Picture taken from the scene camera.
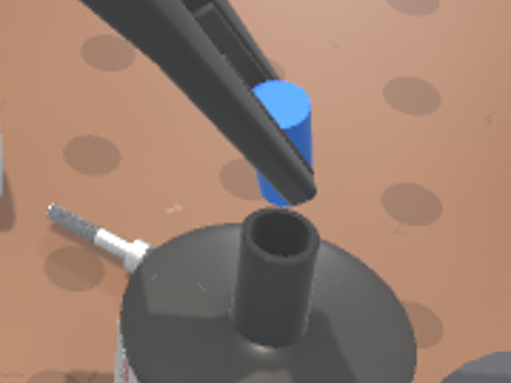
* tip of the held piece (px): (285, 186)
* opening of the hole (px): (280, 234)
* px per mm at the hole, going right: 5.3
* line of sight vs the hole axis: 44 deg
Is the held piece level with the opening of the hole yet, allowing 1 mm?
no
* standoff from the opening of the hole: 12.4 mm
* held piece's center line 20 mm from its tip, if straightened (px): (296, 112)
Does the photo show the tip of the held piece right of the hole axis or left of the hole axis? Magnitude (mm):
left, 0.3 mm
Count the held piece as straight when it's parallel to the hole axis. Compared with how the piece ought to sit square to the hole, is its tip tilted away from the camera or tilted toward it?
Away from the camera
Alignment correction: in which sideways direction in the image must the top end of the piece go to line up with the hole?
Right
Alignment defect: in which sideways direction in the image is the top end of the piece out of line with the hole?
Left
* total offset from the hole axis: 0.7 mm
